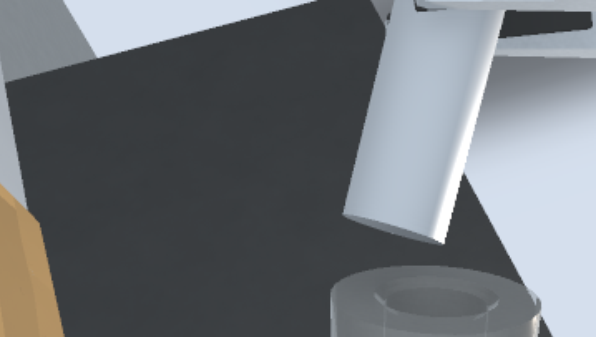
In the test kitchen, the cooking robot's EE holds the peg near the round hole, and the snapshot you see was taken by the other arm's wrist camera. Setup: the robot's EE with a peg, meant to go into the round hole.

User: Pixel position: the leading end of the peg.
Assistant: [393, 230]

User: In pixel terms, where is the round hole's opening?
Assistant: [437, 295]

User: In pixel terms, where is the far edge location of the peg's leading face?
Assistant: [392, 233]

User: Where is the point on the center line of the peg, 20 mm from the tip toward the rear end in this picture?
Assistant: [428, 93]

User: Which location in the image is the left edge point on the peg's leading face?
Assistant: [343, 215]

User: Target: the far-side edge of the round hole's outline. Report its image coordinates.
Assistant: [436, 279]

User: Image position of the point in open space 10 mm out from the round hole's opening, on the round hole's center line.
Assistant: [440, 227]

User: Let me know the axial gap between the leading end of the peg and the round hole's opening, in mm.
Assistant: 8.1

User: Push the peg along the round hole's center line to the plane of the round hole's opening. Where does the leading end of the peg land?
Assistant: [392, 282]

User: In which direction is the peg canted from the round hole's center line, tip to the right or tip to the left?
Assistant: Left

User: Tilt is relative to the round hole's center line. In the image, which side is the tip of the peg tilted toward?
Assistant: Left

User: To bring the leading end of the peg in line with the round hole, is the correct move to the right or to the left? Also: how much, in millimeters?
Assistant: 6.8 mm right

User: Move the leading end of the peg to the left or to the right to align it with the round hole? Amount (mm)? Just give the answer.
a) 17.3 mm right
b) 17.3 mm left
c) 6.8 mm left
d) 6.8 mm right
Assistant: d

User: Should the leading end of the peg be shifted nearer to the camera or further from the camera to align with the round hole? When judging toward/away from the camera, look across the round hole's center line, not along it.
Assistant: Nearer

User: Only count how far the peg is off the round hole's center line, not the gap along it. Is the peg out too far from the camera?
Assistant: Yes

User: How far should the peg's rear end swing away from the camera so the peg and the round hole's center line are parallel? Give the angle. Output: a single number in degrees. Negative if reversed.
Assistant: -18

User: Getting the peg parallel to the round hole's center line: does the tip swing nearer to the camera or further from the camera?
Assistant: Further
